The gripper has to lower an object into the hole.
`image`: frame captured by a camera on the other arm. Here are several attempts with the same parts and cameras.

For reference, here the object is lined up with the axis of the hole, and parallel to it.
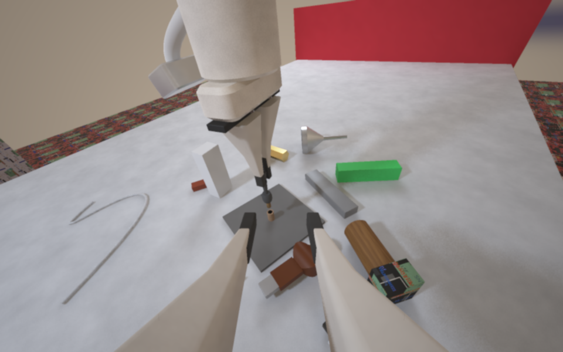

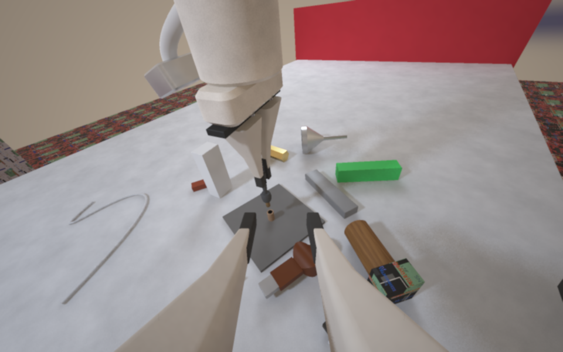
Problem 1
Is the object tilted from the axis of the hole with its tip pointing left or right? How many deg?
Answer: 0°
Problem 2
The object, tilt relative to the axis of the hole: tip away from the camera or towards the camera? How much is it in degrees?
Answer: away, 3°
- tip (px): (268, 205)
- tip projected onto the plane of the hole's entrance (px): (269, 211)
